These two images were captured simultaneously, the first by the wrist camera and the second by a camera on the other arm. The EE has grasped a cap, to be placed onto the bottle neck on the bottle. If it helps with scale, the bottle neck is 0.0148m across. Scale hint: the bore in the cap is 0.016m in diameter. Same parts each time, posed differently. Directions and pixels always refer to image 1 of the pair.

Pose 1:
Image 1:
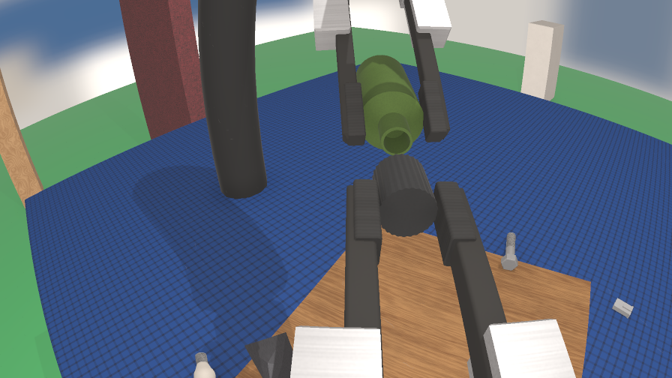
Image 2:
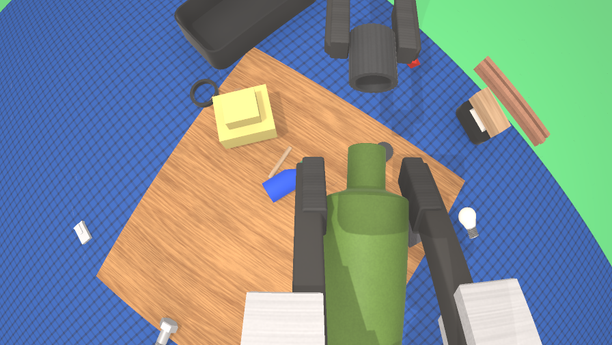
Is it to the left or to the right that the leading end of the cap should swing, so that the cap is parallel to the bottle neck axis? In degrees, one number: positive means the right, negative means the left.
2
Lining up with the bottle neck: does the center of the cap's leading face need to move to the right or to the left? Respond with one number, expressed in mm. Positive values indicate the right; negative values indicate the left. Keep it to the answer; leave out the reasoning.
2.6
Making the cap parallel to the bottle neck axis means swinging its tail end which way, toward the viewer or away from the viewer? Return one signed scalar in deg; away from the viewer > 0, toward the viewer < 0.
3
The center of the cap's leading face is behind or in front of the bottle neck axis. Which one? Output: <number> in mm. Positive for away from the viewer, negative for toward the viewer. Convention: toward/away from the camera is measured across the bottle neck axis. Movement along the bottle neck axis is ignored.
-0.8
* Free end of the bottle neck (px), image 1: (396, 142)
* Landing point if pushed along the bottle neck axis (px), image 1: (391, 141)
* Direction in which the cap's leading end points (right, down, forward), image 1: [0.00, -0.54, 0.84]

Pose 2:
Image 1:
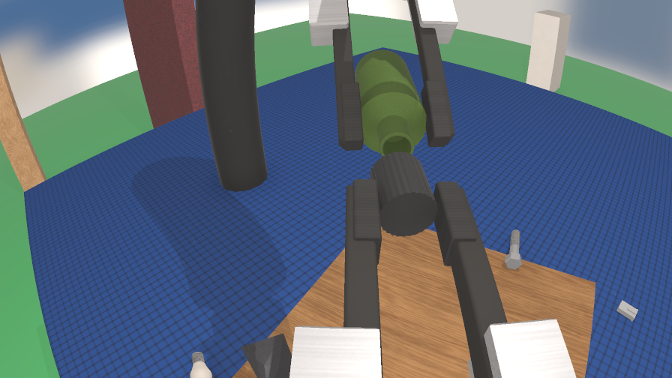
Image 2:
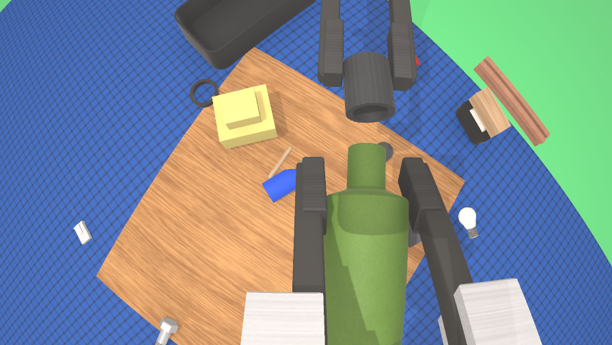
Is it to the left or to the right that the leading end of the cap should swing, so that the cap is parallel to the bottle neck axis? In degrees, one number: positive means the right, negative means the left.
5
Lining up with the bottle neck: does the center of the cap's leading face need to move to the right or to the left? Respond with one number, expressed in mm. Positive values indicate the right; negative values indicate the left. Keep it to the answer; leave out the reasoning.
2.1
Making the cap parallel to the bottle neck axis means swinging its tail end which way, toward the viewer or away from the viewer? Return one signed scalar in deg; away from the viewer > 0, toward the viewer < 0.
-3
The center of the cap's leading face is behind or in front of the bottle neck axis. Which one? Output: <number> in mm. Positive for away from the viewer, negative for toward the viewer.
1.5
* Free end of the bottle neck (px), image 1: (397, 148)
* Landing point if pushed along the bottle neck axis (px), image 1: (392, 152)
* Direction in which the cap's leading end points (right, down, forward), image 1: [-0.06, -0.63, 0.77]

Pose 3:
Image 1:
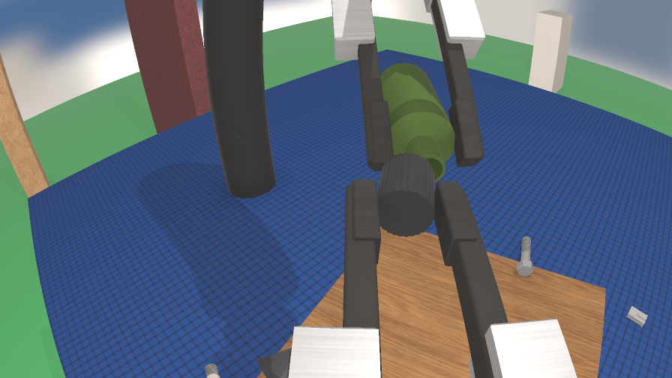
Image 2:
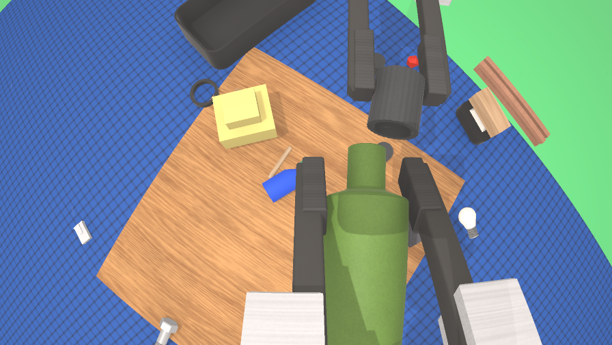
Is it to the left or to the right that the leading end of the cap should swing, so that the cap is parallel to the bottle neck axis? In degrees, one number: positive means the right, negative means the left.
-9
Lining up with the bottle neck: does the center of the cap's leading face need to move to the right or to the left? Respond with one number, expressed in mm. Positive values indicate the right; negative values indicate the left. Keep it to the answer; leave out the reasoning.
8.6
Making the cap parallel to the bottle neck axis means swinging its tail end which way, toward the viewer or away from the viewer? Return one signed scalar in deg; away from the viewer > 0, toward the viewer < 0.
4
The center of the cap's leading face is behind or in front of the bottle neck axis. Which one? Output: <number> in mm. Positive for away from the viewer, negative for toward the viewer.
-5.4
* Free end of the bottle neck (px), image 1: (428, 170)
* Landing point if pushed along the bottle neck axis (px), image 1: (405, 165)
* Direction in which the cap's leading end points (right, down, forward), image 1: [0.20, -0.59, 0.78]

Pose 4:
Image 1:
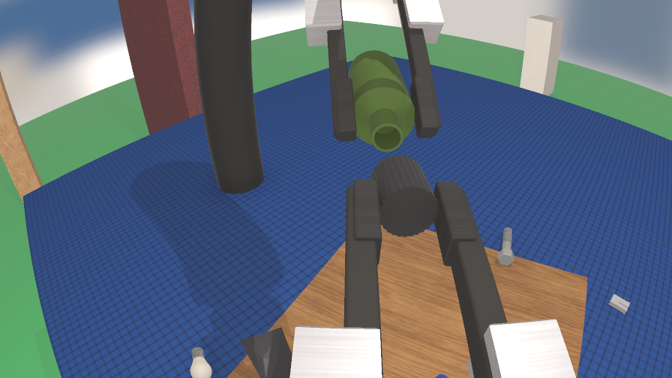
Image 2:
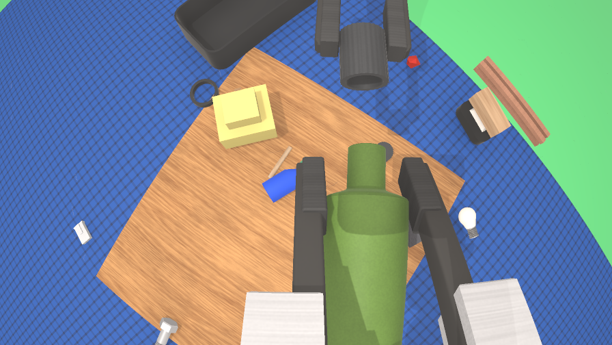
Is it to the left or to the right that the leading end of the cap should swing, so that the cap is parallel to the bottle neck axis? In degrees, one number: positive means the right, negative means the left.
5
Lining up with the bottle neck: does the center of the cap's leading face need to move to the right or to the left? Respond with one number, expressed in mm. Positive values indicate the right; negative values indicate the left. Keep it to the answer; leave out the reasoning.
-0.5
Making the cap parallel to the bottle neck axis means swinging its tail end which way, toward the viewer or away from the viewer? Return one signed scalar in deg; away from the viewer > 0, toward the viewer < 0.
5
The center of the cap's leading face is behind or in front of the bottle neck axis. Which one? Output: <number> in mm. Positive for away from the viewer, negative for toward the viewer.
1.7
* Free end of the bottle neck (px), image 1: (387, 138)
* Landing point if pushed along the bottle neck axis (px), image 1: (389, 141)
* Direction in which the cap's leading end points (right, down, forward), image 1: [-0.04, -0.51, 0.86]

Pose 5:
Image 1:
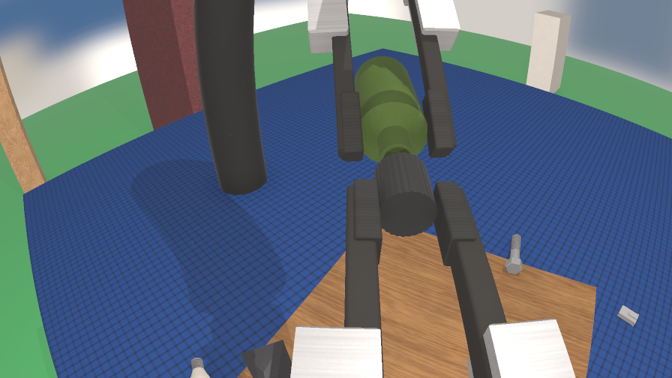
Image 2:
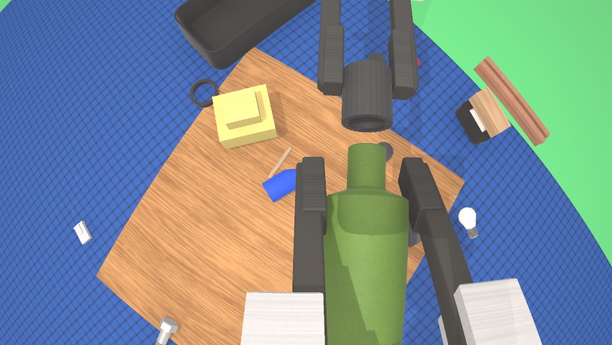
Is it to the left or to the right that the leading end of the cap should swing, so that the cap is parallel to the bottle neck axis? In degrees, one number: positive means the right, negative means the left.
0
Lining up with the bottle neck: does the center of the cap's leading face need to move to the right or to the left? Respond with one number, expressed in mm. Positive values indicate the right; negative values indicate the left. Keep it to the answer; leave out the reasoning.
0.0
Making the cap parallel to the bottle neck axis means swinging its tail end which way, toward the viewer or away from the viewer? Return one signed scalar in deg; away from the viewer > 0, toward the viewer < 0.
0
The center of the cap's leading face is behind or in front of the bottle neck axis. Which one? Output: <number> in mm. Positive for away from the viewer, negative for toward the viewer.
0.0
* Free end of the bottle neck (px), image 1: (397, 160)
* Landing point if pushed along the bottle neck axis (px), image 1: (397, 160)
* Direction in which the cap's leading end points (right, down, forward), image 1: [0.03, -0.61, 0.79]
